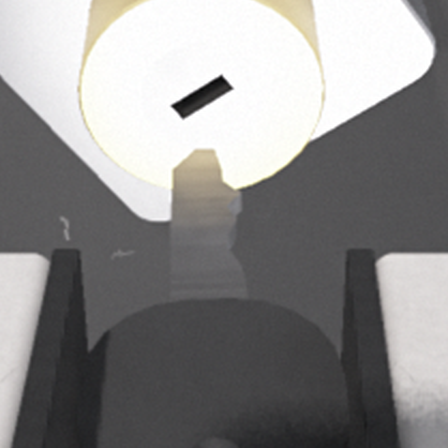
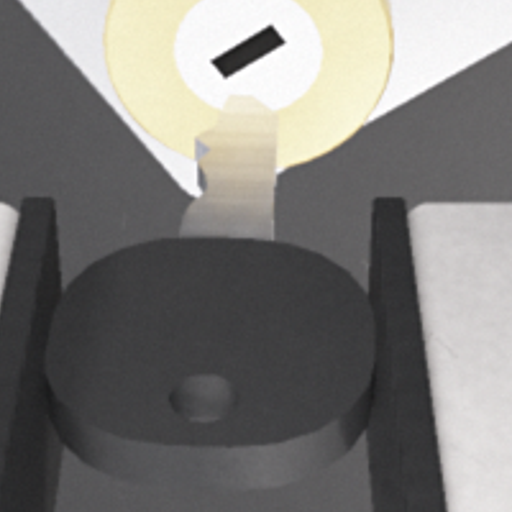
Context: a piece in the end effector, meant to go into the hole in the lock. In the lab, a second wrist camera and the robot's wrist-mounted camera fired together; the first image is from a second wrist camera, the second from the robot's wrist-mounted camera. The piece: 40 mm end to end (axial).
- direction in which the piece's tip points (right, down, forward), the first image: [-0.05, -0.56, 0.82]
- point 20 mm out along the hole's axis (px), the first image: (202, 226)

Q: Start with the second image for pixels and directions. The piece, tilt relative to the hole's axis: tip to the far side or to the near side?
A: far side

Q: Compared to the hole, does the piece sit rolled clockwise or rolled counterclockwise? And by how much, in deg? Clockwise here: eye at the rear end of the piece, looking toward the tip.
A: 35° clockwise

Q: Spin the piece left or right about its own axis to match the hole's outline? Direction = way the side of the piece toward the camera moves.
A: left
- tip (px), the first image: (205, 156)
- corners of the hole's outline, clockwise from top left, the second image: (208, 60), (271, 22), (288, 43), (224, 80)
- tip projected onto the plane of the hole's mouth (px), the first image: (204, 101)
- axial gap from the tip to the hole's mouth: 9.3 mm

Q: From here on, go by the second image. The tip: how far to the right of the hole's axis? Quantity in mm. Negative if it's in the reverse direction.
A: -0.3

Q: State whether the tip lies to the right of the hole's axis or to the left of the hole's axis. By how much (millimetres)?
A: 0.3 mm left
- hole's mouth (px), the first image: (202, 96)
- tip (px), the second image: (240, 105)
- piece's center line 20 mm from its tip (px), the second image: (223, 256)
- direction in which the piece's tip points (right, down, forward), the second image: [0.05, -0.43, 0.90]
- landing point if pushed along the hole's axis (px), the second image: (245, 46)
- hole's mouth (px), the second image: (248, 51)
